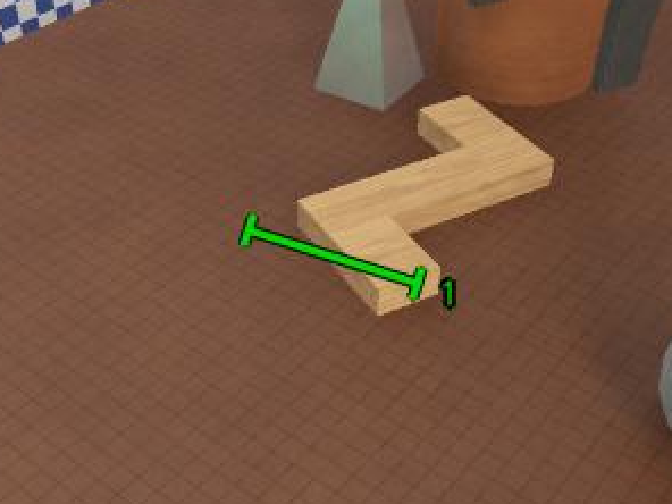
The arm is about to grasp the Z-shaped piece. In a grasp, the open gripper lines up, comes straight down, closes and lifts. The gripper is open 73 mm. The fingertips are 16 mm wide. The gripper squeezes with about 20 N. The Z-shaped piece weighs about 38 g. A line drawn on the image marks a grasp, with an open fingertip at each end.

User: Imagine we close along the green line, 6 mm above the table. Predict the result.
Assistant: A finger hits the Z-shaped piece on the way in.
